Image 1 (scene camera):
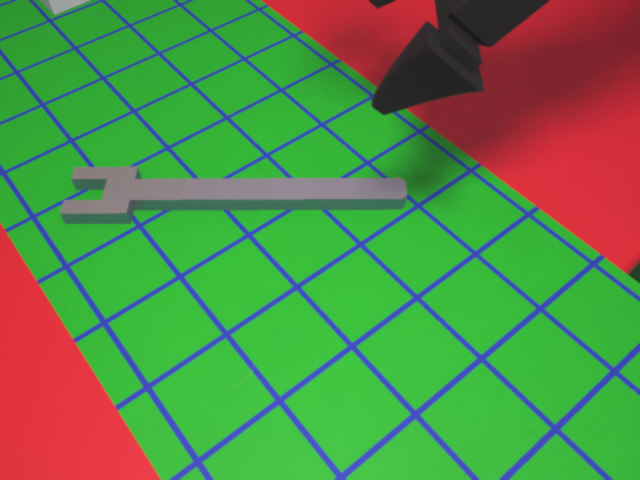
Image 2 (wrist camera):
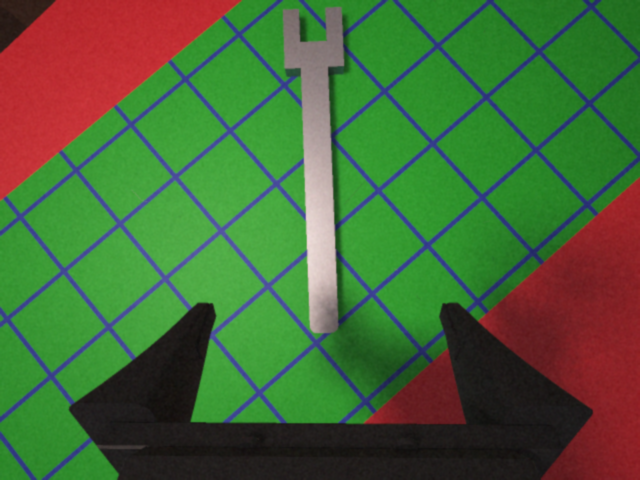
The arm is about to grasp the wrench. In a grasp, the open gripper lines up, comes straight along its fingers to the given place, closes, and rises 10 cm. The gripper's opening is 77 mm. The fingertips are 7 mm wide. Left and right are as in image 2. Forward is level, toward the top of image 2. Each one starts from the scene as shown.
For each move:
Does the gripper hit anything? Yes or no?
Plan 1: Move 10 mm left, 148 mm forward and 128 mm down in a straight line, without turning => Yes
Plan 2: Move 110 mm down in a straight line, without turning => Yes
